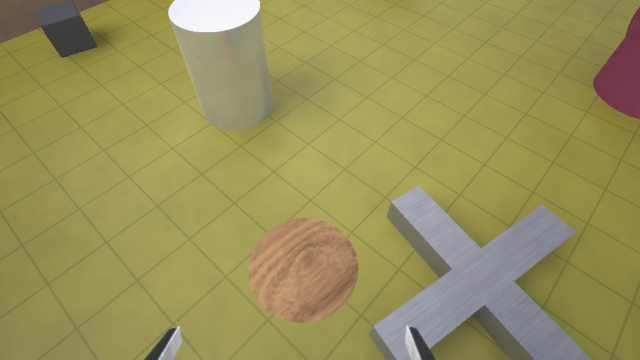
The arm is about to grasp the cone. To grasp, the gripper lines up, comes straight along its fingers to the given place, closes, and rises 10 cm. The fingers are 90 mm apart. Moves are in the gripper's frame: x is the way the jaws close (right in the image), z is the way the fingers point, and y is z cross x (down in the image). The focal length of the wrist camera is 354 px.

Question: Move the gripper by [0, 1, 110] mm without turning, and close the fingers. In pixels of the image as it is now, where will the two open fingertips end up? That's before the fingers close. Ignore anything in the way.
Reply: [239, 233] and [367, 233]

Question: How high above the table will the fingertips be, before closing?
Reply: 11 mm

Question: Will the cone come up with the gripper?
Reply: No

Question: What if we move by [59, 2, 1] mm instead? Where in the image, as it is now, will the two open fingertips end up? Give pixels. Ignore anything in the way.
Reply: [328, 336] and [549, 335]

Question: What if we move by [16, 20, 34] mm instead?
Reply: [240, 325] and [417, 324]

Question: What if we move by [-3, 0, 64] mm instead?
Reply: [216, 261] and [373, 261]
